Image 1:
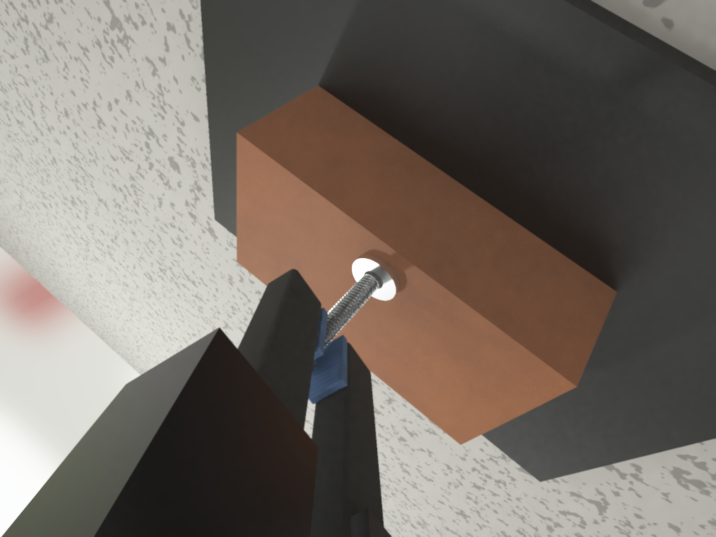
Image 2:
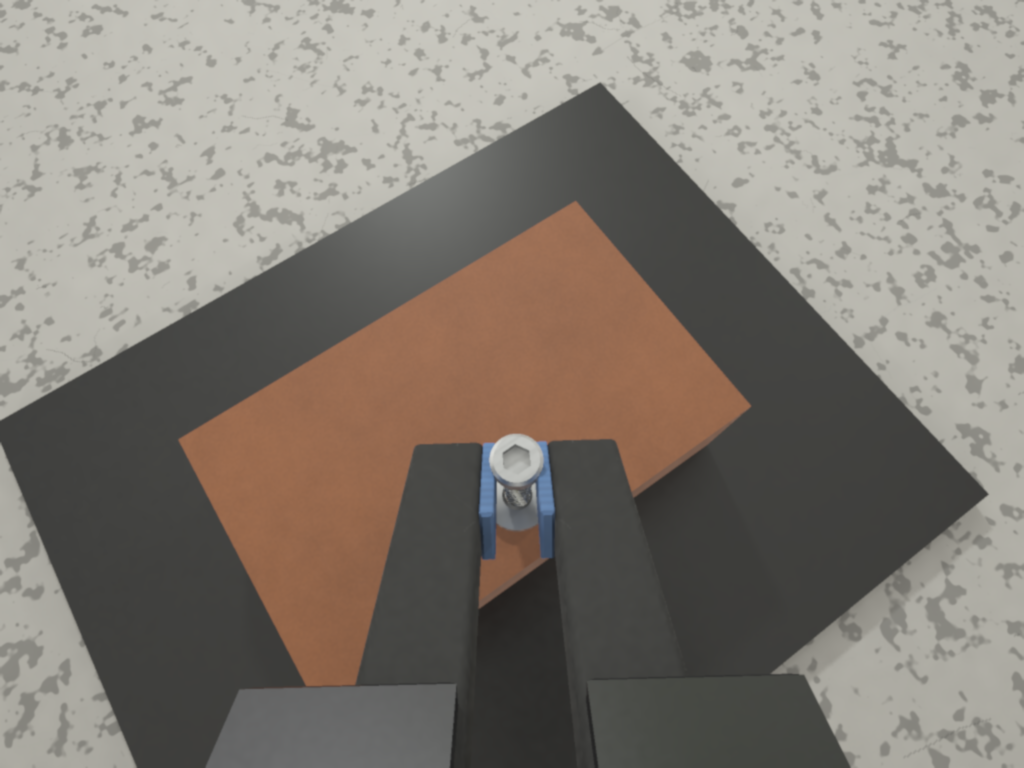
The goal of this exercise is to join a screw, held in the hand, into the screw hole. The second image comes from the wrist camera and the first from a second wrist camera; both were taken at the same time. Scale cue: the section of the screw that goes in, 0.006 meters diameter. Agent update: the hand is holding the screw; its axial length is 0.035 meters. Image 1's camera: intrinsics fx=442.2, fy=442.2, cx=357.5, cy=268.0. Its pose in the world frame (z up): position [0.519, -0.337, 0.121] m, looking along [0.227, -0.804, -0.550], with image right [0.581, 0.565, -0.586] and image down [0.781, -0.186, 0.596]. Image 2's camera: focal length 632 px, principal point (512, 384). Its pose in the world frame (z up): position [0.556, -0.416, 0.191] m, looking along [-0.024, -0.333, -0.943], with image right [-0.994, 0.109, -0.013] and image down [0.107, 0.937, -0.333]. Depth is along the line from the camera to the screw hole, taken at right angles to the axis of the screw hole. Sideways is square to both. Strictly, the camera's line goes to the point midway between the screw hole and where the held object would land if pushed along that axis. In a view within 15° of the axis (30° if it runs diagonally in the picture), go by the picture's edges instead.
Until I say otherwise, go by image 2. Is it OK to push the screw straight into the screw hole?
Yes. It's lined up and straight, so push it straight in.
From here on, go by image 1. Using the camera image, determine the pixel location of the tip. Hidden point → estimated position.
(371, 281)
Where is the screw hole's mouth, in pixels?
(373, 279)
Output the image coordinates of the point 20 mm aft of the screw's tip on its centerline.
(329, 326)
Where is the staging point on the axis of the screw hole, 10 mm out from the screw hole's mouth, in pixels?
(353, 301)
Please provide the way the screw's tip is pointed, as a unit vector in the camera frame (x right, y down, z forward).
[0.59, -0.60, 0.55]
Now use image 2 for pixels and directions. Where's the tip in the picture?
(518, 493)
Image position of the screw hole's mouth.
(517, 494)
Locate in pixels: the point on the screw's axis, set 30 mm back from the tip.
(516, 464)
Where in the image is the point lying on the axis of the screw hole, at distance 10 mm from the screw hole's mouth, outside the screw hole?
(517, 486)
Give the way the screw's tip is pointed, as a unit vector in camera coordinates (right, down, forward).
[0.02, 0.34, 0.94]
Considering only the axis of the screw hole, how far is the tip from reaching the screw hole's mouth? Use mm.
1.0 mm
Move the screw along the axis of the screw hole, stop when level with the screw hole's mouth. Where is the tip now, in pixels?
(518, 494)
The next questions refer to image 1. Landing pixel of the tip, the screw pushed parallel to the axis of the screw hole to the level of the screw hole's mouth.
(373, 279)
